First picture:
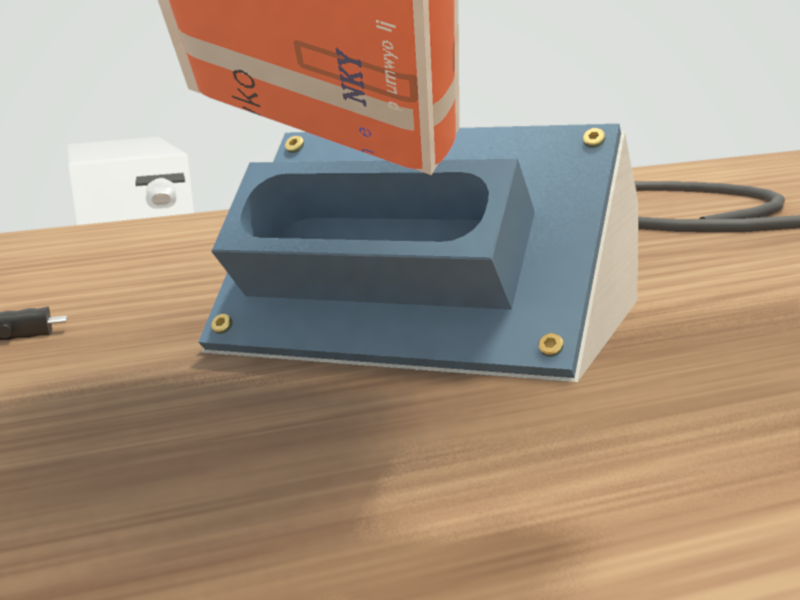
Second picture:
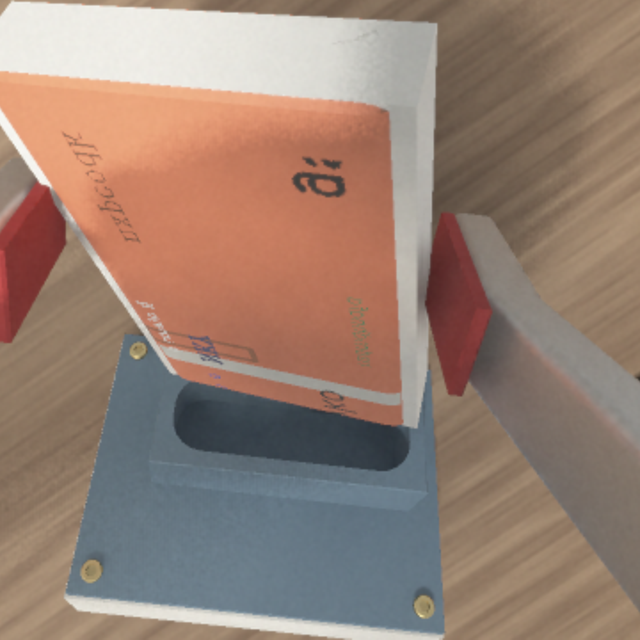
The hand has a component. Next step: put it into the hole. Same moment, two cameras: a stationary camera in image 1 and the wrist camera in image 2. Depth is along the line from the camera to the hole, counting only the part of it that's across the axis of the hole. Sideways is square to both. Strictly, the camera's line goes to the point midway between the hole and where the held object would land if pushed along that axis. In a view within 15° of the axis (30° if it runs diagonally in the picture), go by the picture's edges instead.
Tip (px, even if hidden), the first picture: [322, 108]
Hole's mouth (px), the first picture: [359, 205]
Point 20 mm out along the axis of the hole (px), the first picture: [328, 148]
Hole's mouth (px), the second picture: [292, 422]
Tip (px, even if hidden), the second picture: [292, 371]
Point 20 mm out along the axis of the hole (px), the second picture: [302, 395]
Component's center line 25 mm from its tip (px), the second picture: [275, 320]
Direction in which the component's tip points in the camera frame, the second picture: [0.16, 0.59, 0.79]
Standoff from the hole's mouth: 32.8 mm
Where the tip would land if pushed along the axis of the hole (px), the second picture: [277, 419]
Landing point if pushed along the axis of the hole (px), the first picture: [374, 206]
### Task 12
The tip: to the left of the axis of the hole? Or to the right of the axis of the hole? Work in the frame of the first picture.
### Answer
Right
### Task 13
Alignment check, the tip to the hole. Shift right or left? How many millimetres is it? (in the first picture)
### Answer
3.0 mm left
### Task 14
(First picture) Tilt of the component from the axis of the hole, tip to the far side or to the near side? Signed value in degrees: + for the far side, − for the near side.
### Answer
9
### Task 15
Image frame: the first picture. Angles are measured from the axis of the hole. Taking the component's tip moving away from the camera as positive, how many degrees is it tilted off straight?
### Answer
9°
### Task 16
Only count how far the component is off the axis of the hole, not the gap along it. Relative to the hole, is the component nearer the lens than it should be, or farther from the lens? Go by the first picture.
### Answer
Nearer
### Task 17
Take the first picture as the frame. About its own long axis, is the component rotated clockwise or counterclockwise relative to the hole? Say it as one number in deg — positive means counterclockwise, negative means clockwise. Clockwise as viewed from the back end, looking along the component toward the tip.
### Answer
-12
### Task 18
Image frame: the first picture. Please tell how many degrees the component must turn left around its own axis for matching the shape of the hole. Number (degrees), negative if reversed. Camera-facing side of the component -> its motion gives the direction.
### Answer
-12
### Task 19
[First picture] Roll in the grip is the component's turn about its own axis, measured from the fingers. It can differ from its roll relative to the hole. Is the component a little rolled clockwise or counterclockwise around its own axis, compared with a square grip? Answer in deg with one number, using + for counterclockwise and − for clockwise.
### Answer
-12
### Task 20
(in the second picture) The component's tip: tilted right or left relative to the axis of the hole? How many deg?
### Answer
15° right
